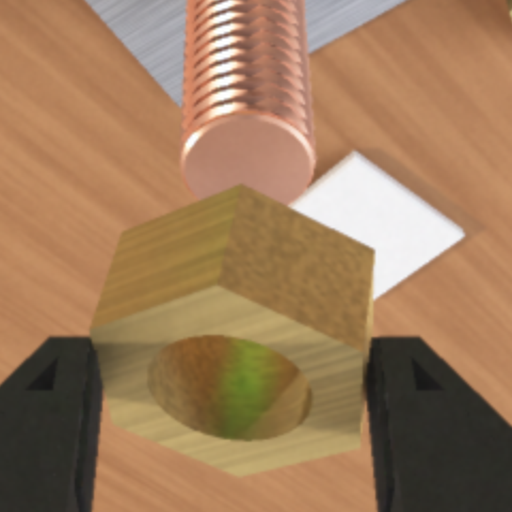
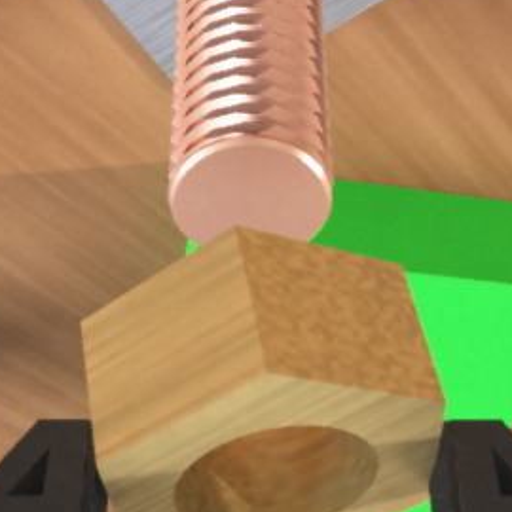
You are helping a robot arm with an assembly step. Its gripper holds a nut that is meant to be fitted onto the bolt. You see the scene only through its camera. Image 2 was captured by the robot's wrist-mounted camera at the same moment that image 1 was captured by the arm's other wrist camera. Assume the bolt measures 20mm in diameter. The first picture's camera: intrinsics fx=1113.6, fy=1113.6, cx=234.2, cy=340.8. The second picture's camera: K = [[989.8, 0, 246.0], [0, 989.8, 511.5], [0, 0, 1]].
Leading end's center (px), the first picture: (250,289)
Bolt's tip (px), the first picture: (247,169)
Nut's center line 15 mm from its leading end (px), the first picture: (231,378)
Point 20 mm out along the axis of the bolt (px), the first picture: (248,270)
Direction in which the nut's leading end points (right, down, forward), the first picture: [0.17, -0.75, 0.64]
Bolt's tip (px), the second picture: (250,206)
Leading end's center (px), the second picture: (247,349)
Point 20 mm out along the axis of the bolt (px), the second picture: (250,340)
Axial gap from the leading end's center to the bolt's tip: 22.2 mm
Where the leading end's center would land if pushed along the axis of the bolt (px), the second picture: (247,198)
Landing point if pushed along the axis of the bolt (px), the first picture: (249,176)

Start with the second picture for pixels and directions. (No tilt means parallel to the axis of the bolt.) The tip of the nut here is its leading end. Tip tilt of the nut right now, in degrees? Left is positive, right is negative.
+10°

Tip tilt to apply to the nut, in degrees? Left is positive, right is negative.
-10°

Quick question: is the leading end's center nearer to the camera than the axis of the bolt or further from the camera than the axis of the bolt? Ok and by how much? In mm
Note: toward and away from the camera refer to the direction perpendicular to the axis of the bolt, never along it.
Nearer, 1.3 mm

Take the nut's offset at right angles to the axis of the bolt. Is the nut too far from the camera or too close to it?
Too close to the camera, by 1.3 mm.

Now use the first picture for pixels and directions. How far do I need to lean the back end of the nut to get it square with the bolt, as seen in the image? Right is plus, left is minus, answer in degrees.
10°

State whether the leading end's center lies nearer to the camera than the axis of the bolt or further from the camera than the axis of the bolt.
Further

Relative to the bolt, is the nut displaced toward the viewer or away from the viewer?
Away from the viewer
